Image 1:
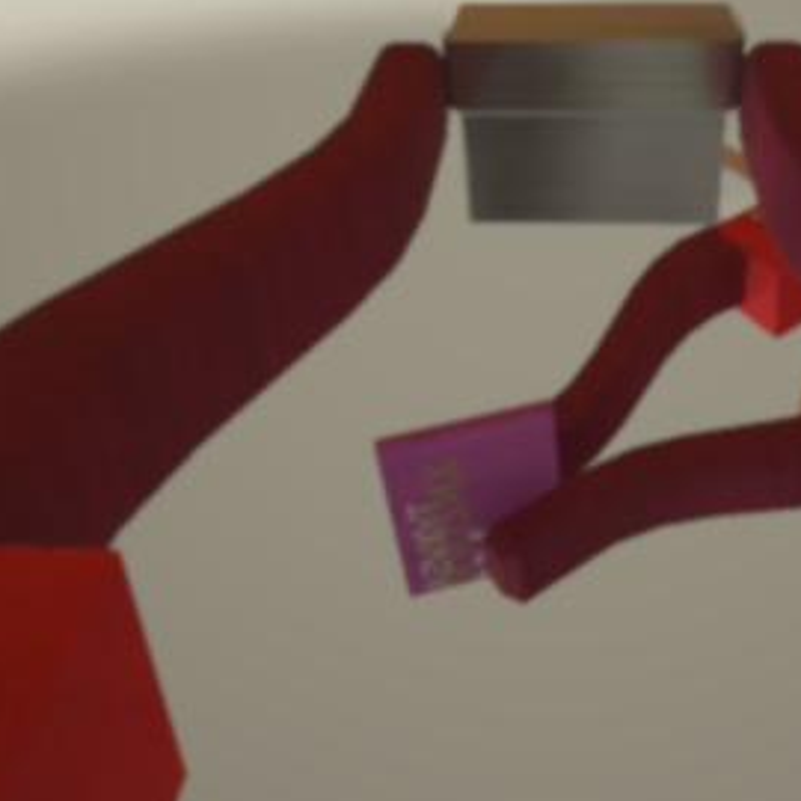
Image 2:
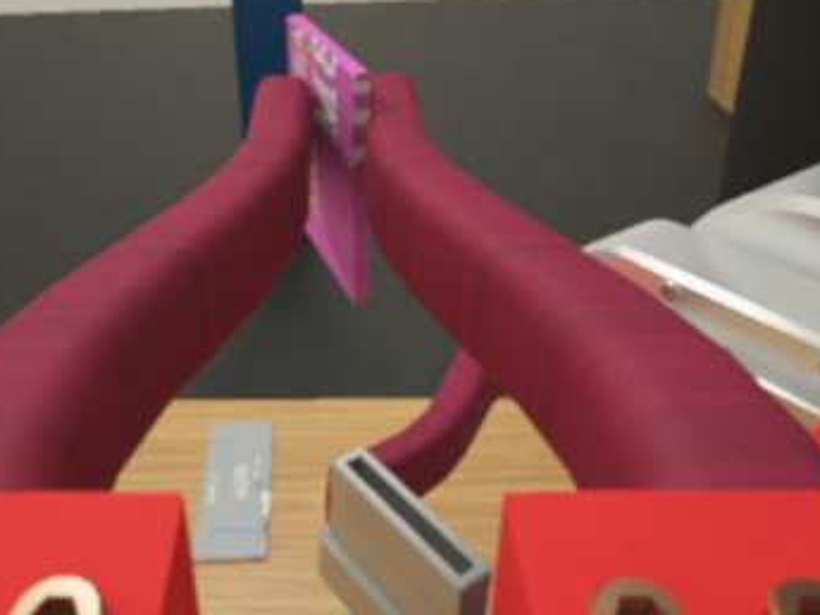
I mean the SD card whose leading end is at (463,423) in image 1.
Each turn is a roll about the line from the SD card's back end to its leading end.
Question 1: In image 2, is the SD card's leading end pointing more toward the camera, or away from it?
away
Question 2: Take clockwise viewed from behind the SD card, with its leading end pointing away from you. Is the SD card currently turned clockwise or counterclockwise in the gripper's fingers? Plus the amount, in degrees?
20.4 deg counterclockwise
